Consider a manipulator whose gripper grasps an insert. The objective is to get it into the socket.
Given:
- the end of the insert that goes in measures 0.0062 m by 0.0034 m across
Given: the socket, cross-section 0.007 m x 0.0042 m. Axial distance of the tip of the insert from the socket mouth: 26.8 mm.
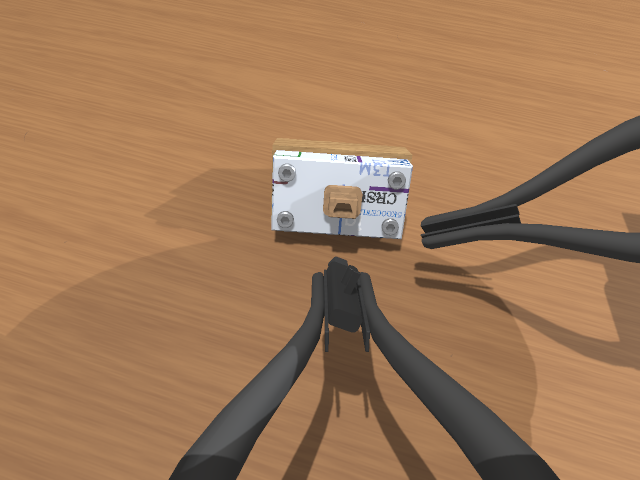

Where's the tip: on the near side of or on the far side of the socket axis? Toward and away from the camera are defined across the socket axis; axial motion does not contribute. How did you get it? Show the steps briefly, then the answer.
Tip at (339, 262), socket at (343, 208)
Gap along the axis ≈ 26.8 mm
Pushed straight in, it lands at (337, 230)
Its miss has a component of 21.3 px to the far side
Scale that way ≈ 2.58 px/mm
Offset = 21.3 / 2.58 = 8.3 mm
So: Far side
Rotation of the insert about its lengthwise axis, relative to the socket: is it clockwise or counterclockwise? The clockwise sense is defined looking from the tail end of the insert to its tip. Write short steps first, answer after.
Across its tip, its midline runs from (330, 259) to (347, 265)
Matched to the socket, that would run from (330, 261) to (348, 262)
So it's rolled about 18° clockwise
So: Clockwise
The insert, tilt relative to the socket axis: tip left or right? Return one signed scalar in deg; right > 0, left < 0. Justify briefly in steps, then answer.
Tip at (339, 262)
30 mm back along its center line: (344, 314)
If it were straight, that would be at (342, 316)
The difference has a component of 2.4 px right
At about 4.15 px/mm, that's 2.4 / 4.15 = 0.6 mm
Its tail end leans asin(0.6 / 30) = 1° that way, so its tip points left
So: -1
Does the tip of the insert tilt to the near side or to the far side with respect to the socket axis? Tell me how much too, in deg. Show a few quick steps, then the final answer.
Tip at (339, 262)
30 mm back along its center line: (344, 314)
If it were straight, that would be at (342, 316)
The difference has a component of 2.1 px to the near side
At about 3.53 px/mm, that's 2.1 / 3.53 = 0.6 mm
Its tail end leans asin(0.6 / 30) = 1° that way, so its tip points to the far side
So: 1° to the far side
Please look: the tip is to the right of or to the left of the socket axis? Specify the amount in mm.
2.8 mm left
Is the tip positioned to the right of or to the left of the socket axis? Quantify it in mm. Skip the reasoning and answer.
2.8 mm left
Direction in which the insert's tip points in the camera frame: [0.00, -0.37, 0.93]
